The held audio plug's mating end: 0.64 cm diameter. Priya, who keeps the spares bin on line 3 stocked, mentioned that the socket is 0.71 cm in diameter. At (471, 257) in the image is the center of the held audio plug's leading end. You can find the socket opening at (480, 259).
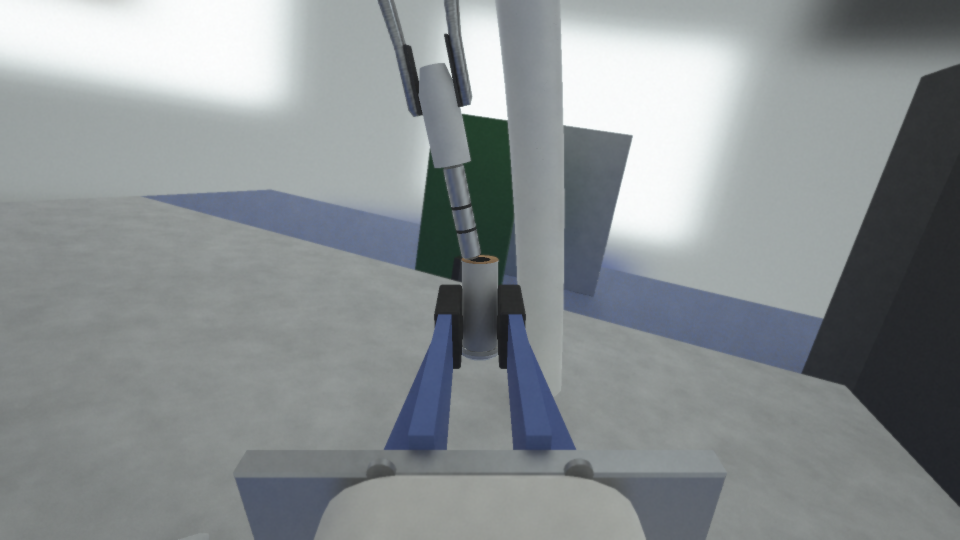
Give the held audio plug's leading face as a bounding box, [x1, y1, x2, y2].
[465, 255, 478, 259]

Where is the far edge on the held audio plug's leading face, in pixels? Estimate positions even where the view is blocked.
(471, 255)

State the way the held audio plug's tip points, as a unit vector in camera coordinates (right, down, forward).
[0.19, 0.93, 0.31]

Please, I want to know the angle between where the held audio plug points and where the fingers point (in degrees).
0.0

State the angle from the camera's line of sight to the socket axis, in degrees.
76.1

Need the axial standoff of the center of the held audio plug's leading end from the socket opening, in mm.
2.0

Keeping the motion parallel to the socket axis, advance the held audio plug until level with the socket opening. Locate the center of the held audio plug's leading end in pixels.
(472, 263)

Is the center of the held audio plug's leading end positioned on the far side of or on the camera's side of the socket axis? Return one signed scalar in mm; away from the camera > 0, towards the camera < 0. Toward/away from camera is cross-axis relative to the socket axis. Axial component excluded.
-5.3

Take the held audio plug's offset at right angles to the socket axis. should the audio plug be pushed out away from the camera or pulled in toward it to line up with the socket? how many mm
pushed out away from the camera, 5.3 mm

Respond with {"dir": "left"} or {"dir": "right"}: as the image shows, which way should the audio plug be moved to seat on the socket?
{"dir": "right"}

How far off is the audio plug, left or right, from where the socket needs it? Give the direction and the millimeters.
2.6 mm left

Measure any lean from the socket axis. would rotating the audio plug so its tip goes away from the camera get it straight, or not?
no

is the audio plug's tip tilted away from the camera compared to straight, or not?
yes

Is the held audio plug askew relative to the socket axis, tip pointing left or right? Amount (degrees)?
10.9° right

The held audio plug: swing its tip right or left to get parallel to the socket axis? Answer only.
Left
